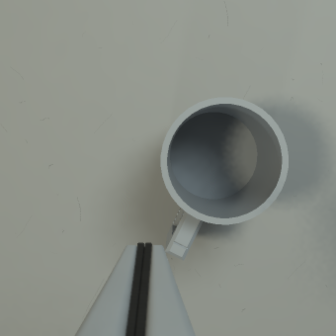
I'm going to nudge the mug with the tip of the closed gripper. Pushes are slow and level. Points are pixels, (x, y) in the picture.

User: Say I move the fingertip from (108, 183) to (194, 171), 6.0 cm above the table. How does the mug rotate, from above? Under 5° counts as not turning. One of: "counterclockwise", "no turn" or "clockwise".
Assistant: no turn
